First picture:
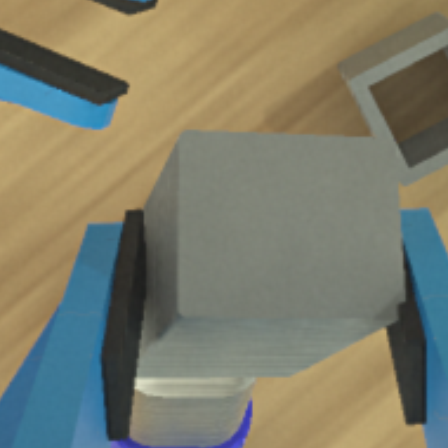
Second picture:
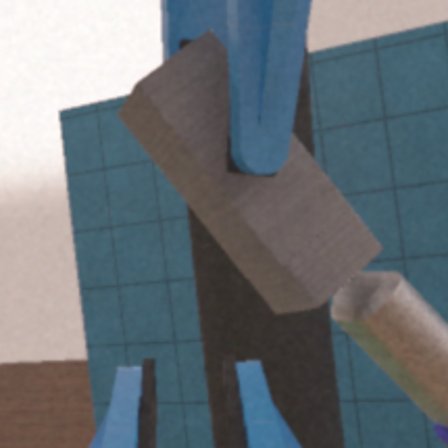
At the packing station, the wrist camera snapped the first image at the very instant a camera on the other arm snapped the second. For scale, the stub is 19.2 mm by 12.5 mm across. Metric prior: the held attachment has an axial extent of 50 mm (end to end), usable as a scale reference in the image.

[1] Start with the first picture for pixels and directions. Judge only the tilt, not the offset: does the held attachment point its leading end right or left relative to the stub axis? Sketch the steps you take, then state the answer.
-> Leading end at (205, 310)
30 mm back along its center line: (251, 264)
If it were straight, that would be at (221, 225)
The difference has a component of 35.6 px right
At about 9.2 px/mm, that's 35.6 / 9.2 = 3.9 mm
Its tail end leans asin(3.9 / 30) = 7° that way, so its leading end points left
=> left
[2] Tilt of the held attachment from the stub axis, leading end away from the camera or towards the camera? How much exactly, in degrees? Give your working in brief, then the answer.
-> Leading end at (205, 310)
30 mm back along its center line: (251, 264)
If it were straight, that would be at (221, 225)
The difference has a component of 31.3 px towards the camera
At about 8.81 px/mm, that's 31.3 / 8.81 = 3.6 mm
Its tail end leans asin(3.6 / 30) = 7° that way, so its leading end points away from the camera
=> away, 7°
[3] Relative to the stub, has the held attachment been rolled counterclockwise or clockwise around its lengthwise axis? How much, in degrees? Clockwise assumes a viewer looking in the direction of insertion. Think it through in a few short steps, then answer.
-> Across its leading end, its midline runs from (205, 378) to (205, 245)
Matched to the stub, that would run from (202, 378) to (207, 245)
So it's rolled about 2° counterclockwise
=> counterclockwise, 2°
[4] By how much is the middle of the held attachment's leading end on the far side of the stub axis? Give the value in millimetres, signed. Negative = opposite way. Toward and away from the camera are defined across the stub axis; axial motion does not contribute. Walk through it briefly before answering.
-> The first picture: leading end at (205, 310), stub at (191, 344)
The second picture: leading end at (327, 283), stub at (357, 288)
Let g be the gap along the axis, d the offset away from the first picture's camera, and s the offset to the right in the first picture
s ≈ 1.0 mm
In the first picture it looks 4.4 mm out along the axis: 0.28 g + 0.96 d - 0.01 s = 4.4
In the second picture it looks 4.4 mm out along the axis: 0.94 g - 0.05 d + 0.34 s = 4.4
Solving: g = 4.5 mm, d = 3.3 mm
=> 3.3
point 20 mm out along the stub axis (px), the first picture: (200, 295)
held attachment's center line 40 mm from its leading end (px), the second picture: (194, 114)
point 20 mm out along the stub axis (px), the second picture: (285, 212)
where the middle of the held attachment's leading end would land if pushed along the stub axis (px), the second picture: (343, 300)
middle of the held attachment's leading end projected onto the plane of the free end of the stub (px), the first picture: (203, 321)
